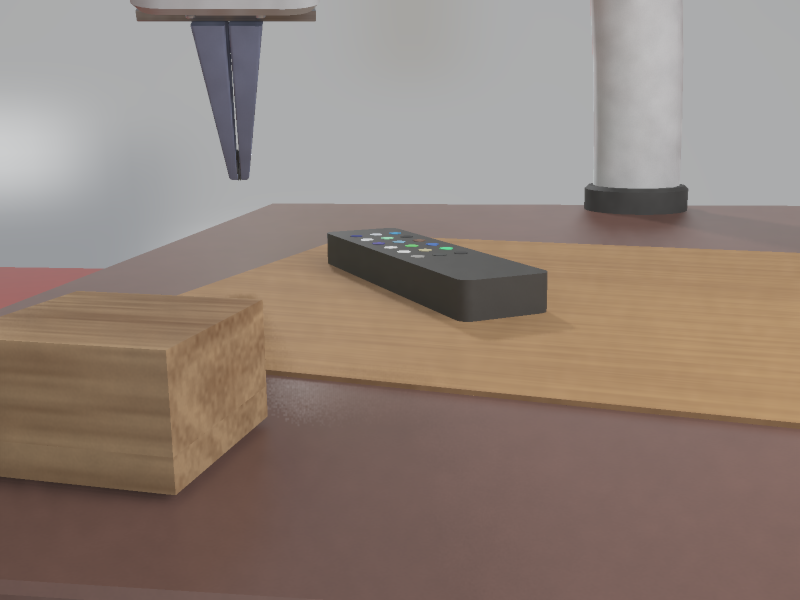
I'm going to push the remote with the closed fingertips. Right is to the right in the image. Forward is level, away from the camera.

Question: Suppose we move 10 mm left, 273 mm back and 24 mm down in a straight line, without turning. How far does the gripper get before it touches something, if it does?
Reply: About 237 mm
